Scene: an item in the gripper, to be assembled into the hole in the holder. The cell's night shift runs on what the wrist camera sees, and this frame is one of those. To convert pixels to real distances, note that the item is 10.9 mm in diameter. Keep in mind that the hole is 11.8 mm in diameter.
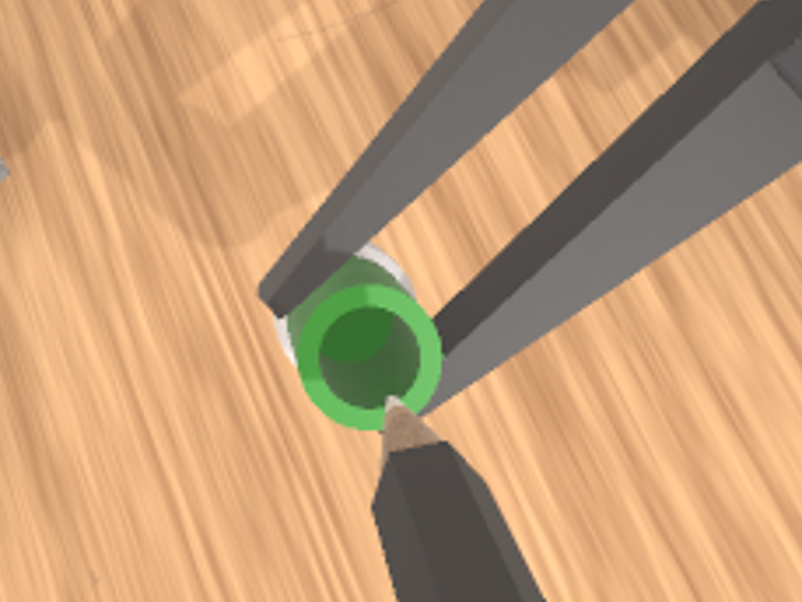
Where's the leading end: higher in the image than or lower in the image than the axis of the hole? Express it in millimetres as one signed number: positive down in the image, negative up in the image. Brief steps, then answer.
Leading end at (391, 399), hole at (369, 357)
Gap along the axis ≈ 5.3 mm
Pushed straight in, it lands at (385, 388)
Its miss has a component of 30.3 px down in the image
Scale that way ≈ 8.7 px/mm
Offset = 30.3 / 8.7 = 3.5 mm
Final answer: 3.5
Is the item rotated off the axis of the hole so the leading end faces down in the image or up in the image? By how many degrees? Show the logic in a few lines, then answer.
Leading end at (391, 399)
30 mm back along its center line: (440, 526)
If it were straight, that would be at (439, 488)
The difference has a component of 38.8 px down in the image
At about 11.65 px/mm, that's 38.8 / 11.65 = 3.3 mm
Its tail end leans asin(3.3 / 30) = 6° that way, so its leading end points up in the image
Final answer: Up, 6 deg
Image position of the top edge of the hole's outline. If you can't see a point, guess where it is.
(369, 306)
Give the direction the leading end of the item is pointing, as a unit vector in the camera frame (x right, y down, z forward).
[0.00, -0.07, 1.00]
